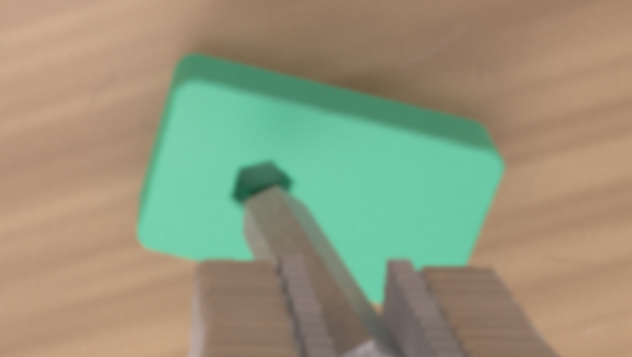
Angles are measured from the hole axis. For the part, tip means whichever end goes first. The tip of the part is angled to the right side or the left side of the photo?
It is angled to the left side.

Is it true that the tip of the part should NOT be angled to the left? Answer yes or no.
yes

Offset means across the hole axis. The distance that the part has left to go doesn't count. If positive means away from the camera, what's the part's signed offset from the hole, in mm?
-5.4 mm

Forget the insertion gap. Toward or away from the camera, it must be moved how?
Away from the camera

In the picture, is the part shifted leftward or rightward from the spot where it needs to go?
It's shifted rightward.

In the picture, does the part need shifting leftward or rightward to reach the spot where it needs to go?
It needs shifting leftward.

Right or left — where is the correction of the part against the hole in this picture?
Left

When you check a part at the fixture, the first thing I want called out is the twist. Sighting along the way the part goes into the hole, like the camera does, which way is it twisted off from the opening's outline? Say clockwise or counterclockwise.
counterclockwise

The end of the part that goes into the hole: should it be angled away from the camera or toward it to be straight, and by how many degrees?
Toward the camera, 6°

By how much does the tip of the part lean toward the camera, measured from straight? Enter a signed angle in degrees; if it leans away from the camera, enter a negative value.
-6°

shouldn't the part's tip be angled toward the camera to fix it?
yes
